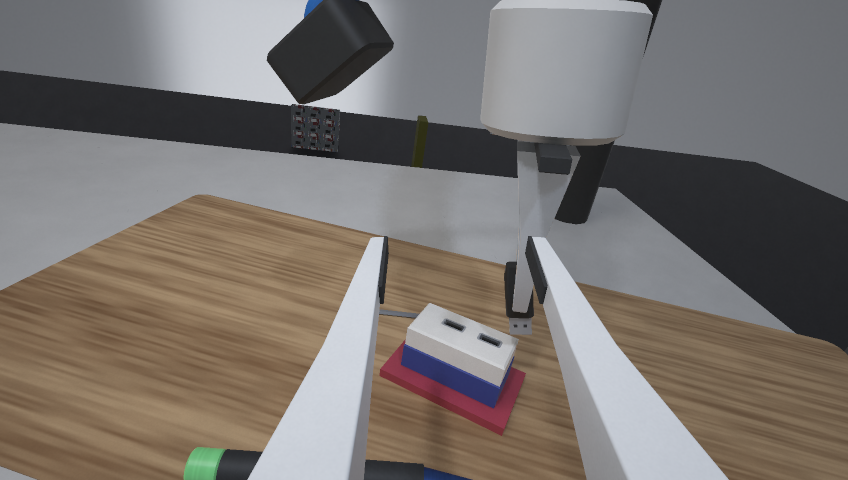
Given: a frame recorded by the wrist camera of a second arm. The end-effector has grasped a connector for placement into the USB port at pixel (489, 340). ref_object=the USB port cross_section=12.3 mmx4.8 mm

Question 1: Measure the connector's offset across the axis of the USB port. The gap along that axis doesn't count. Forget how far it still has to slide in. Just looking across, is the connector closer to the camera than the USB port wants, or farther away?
closer

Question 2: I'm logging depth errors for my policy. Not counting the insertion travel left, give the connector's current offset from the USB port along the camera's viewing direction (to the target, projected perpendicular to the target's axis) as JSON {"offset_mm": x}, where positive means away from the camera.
{"offset_mm": -2.6}

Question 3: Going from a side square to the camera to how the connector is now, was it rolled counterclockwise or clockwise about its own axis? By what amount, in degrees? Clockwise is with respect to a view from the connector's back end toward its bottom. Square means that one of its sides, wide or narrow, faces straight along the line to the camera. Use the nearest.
clockwise, 1°

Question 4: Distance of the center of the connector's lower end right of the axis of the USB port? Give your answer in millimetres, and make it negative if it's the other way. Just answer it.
+15.4

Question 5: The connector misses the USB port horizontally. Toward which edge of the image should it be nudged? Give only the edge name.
left

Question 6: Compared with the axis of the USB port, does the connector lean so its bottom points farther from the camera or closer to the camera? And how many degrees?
closer, 3°

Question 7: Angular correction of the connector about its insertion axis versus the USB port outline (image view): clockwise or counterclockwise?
clockwise

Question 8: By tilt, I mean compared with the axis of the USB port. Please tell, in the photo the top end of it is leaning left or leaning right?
left
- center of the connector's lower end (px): [520, 332]
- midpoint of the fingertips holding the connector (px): [519, 302]
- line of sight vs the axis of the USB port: 51°
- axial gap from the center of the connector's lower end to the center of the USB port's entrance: 14.2 mm
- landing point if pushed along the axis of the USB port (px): [514, 351]
